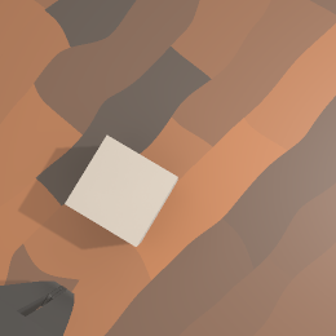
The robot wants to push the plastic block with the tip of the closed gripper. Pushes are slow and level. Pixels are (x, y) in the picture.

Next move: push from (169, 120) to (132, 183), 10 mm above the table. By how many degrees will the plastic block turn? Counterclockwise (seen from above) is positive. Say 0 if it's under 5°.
0
